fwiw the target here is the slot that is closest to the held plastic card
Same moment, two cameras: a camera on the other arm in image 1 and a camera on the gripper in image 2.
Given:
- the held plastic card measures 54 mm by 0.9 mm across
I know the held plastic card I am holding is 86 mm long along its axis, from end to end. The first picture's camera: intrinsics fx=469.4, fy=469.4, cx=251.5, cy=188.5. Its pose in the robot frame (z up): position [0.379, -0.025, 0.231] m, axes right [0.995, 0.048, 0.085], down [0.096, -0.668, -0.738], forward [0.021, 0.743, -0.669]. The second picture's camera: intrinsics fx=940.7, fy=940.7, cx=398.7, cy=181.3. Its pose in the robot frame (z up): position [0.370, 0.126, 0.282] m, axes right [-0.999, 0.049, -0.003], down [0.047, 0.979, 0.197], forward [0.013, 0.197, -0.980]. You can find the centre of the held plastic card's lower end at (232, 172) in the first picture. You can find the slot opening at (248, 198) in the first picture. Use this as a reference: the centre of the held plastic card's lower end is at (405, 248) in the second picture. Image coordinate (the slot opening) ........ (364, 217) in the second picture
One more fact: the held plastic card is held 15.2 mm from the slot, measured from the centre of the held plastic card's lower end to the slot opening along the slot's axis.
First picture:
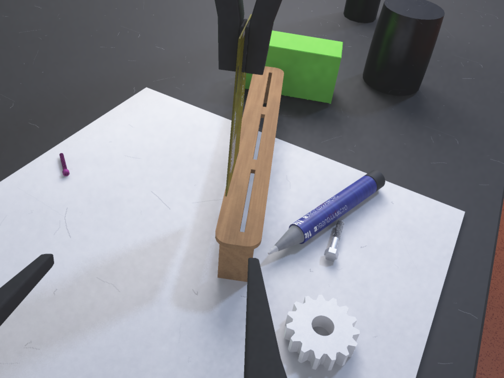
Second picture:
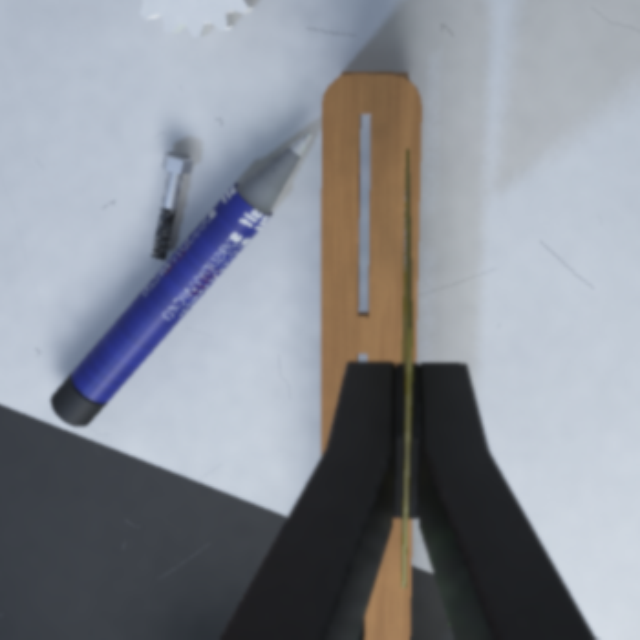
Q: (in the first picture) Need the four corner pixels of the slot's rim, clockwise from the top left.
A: (251, 169), (255, 170), (244, 231), (239, 231)

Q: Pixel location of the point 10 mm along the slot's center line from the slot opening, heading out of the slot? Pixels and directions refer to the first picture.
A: (249, 186)

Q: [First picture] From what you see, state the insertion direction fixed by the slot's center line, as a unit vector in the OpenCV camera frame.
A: [-0.09, 0.74, 0.67]

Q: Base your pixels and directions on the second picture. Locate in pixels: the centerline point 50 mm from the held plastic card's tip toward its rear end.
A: (406, 353)

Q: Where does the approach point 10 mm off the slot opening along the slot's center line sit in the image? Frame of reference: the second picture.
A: (362, 226)

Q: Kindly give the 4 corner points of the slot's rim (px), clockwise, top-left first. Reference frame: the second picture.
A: (360, 114), (370, 114), (368, 315), (358, 315)

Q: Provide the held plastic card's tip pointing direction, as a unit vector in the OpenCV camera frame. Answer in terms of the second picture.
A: [0.00, -0.36, 0.93]

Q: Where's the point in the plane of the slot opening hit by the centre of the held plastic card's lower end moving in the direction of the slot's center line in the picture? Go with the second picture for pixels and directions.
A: (405, 233)

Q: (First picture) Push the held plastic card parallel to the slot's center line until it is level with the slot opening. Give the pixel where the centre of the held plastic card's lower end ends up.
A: (231, 191)

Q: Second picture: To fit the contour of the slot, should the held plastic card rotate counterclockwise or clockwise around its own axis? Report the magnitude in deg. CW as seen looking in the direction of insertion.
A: 0°

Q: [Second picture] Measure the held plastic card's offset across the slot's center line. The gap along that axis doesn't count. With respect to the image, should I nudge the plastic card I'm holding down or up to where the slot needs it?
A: up

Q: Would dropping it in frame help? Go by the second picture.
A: No

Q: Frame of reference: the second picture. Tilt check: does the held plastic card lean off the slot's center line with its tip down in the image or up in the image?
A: up

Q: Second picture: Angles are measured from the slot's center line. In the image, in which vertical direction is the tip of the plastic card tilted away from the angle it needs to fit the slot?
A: Up

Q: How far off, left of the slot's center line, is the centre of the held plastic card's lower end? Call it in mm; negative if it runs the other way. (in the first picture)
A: 10.8

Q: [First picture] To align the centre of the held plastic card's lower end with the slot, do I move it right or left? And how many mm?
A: right, 10.8 mm
